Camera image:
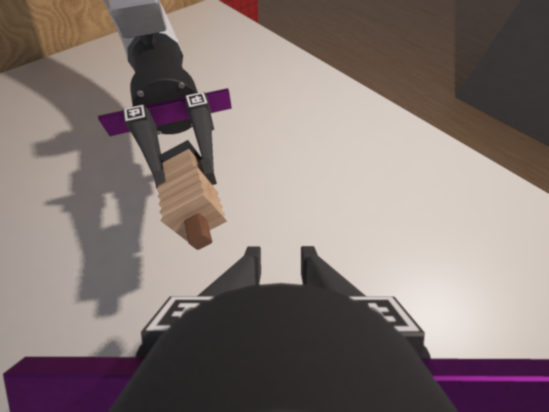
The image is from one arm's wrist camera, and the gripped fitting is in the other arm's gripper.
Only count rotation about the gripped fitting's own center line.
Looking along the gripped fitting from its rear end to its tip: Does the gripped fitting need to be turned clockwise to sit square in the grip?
no
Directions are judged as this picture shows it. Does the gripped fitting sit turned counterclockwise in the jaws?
yes
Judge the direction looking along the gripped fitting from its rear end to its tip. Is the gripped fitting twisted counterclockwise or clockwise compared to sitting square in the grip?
clockwise
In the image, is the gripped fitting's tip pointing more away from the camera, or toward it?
toward
